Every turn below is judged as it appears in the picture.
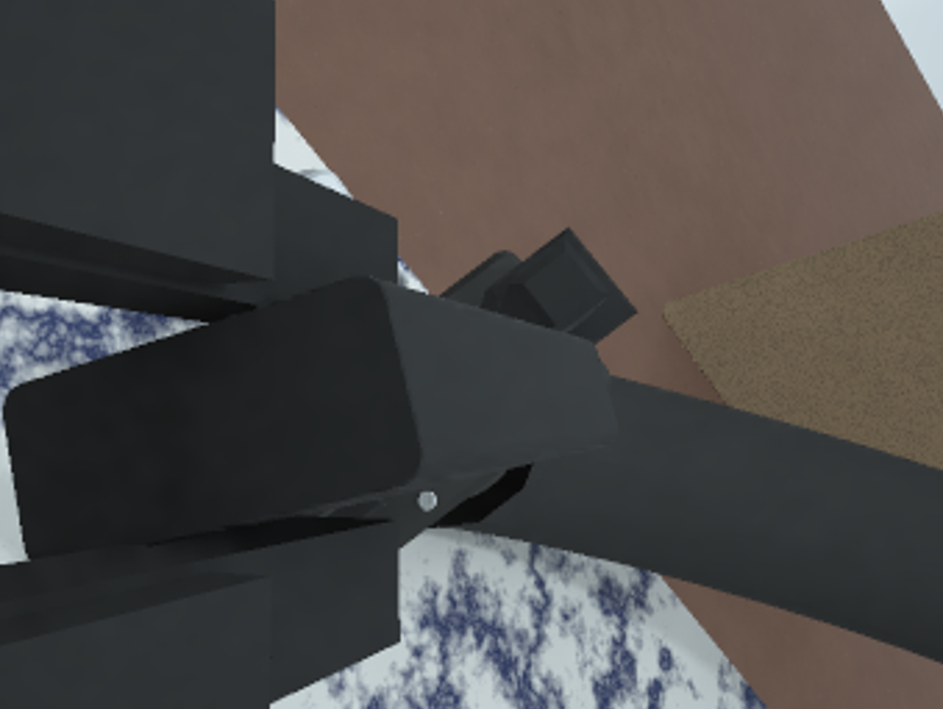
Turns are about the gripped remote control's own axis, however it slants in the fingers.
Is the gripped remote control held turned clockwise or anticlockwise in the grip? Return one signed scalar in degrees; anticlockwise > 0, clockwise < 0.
13
